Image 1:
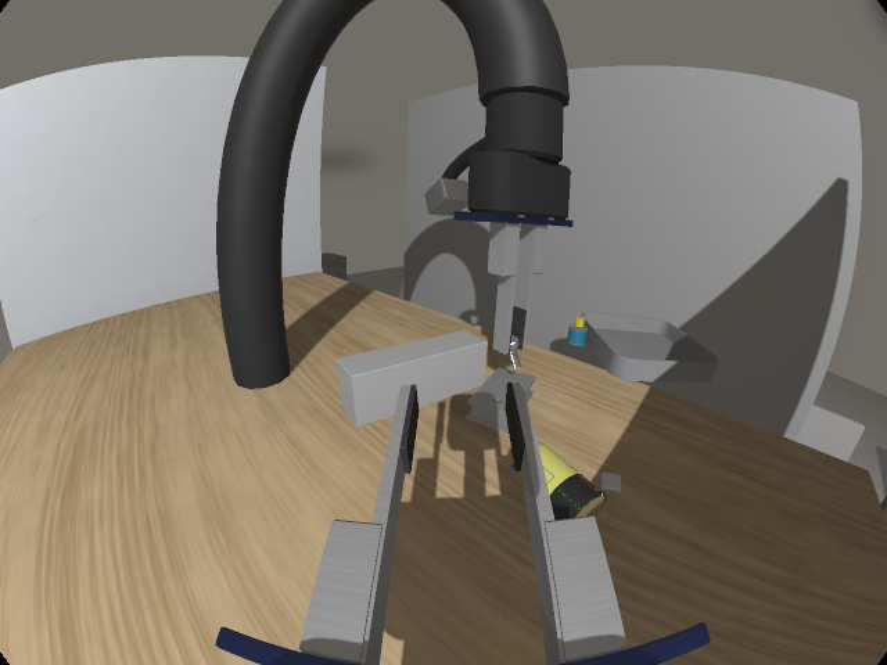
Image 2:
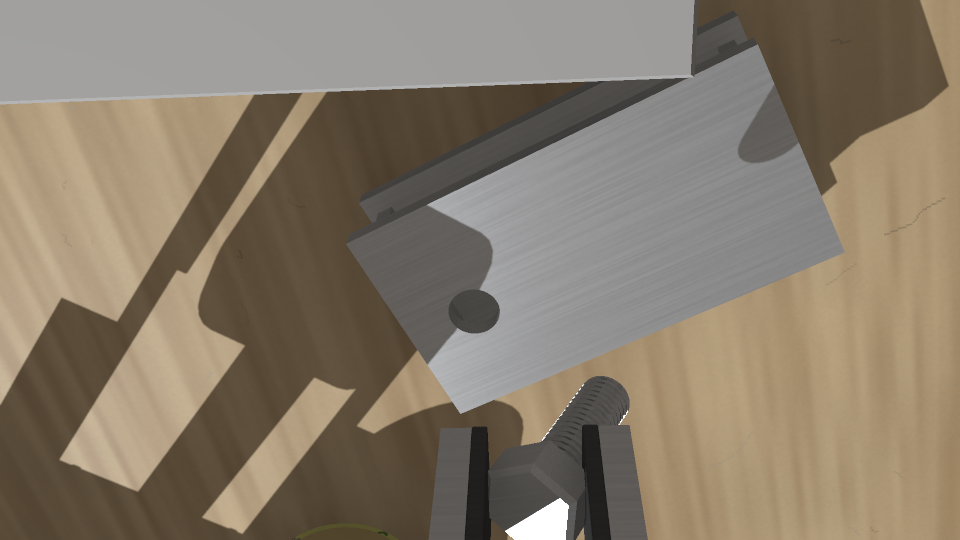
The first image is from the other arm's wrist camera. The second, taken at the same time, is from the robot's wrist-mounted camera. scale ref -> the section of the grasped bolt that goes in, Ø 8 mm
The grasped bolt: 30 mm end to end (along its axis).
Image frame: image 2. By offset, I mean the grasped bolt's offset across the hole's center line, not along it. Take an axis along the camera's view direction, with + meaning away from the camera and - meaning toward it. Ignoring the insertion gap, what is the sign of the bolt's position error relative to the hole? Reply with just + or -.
-
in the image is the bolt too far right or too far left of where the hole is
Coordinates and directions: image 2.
too far right
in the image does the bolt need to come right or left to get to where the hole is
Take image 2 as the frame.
left
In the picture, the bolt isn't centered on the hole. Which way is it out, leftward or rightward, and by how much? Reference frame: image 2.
Rightward, 21.2 mm
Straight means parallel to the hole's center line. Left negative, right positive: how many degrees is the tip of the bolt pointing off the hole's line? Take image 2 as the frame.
24.1°
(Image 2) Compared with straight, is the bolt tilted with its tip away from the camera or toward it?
It's tilted with its tip away from the camera.
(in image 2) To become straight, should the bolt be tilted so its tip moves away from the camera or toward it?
It should be tilted so its tip moves toward the camera.
